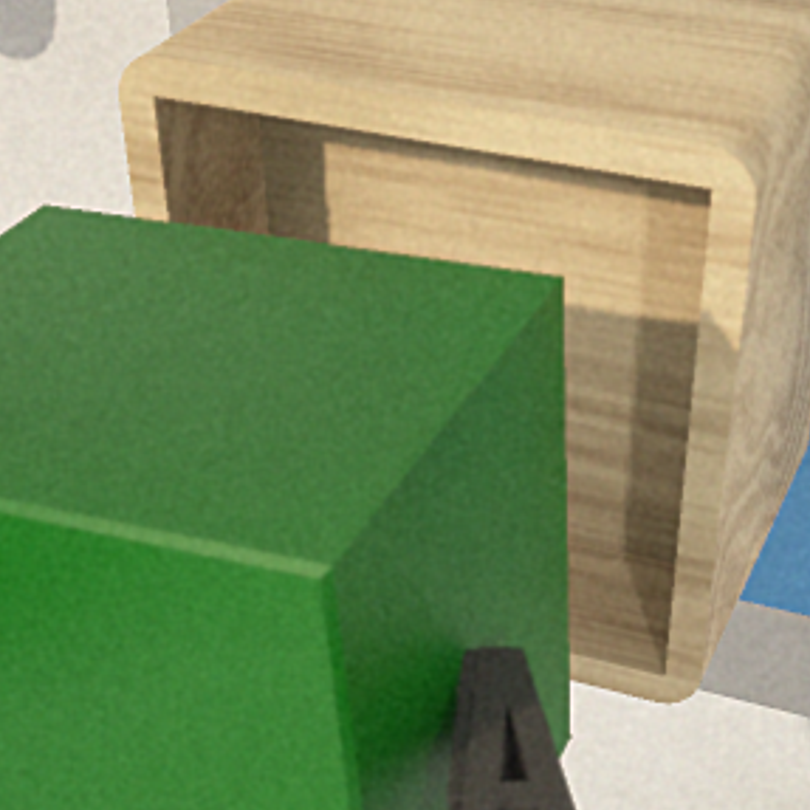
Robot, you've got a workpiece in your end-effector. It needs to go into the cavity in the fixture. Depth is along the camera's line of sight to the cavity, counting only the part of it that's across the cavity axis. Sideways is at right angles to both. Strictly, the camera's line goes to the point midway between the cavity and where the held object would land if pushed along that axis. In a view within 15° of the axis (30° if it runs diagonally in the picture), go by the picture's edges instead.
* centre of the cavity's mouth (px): [423, 403]
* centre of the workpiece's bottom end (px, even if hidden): [323, 480]
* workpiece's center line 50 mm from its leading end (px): [81, 761]
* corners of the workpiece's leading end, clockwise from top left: [55, 209], [558, 279], [566, 727], [146, 632]
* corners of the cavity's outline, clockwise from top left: [153, 95], [712, 188], [665, 676], [210, 562]
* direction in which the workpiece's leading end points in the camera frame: [0.37, -0.58, 0.72]
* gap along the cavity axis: 19.2 mm
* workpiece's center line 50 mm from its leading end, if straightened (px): [83, 761]
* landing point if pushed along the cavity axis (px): [392, 399]
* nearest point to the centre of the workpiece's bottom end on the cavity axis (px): [356, 484]

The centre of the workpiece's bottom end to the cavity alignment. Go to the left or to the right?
right

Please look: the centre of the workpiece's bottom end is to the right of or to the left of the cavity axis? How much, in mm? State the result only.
left, 3.2 mm

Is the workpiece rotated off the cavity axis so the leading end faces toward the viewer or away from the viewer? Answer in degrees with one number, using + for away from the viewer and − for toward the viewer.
-0.3

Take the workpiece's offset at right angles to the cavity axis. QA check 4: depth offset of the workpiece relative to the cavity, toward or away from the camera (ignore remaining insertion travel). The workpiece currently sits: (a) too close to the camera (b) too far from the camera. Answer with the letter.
b

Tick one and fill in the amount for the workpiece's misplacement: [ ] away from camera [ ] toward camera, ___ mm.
Away from camera, 2.8 mm

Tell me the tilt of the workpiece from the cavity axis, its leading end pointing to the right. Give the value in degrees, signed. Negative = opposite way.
0.2

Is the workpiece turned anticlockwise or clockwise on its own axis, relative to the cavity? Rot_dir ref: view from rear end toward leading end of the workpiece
anticlockwise
